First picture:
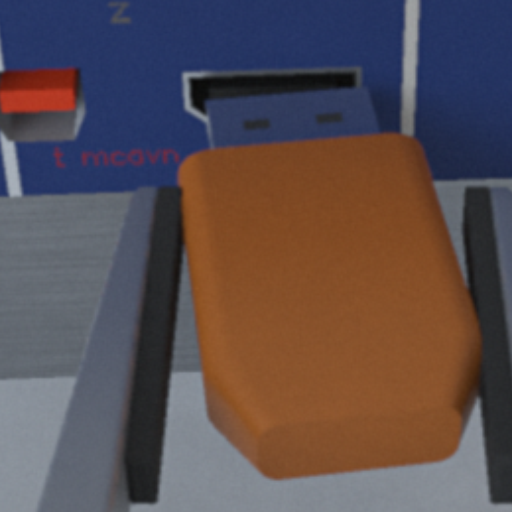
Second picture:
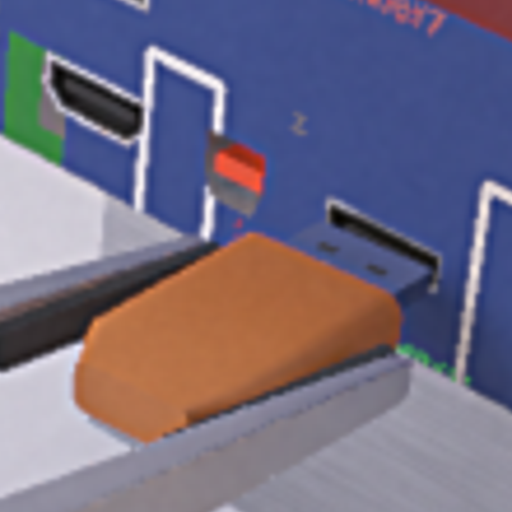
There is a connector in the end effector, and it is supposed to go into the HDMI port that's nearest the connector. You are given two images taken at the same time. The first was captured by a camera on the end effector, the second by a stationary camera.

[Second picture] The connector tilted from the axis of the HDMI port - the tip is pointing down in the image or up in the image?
Up
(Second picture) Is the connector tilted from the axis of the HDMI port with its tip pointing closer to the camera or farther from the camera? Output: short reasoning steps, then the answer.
If it were straight, the connector would be seen about 47° from end-on
It's seen about 43° from end-on
Its tail end leans 47 - 43 = 4° closer to the camera, so its tip points farther from the camera
Final answer: Farther
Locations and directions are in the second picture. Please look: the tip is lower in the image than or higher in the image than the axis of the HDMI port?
Lower
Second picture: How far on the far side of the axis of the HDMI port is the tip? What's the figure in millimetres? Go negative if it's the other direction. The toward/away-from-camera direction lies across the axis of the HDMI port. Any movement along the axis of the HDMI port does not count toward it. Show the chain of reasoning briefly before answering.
The second picture: tip at [375, 263], HDMI port at [381, 251]
The first picture: tip at [286, 113], HDMI port at [273, 98]
Let g be the gap along the axis, d the offset away from the second picture's camera, and s the offset downward in the second picture
s ≈ 0.8 mm
In the second picture it looks 1.0 mm out along the axis: 0.72 g + 0.69 d = 1.0
In the first picture it looks 1.1 mm across the axis (right is positive): -0.76 d + 0.65 s = 1.1
Solving: g = 2.1 mm, d = -0.8 mm
Final answer: -0.8
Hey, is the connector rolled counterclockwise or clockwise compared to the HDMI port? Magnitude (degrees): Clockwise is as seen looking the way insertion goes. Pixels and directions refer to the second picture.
0°
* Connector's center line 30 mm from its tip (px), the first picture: [339, 353]
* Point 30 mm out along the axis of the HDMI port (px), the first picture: [286, 331]
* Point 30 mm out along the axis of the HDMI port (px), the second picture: [175, 347]
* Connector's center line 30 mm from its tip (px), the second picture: [189, 374]
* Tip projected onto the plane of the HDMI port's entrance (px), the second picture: [389, 256]
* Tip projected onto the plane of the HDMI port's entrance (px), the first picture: [285, 98]
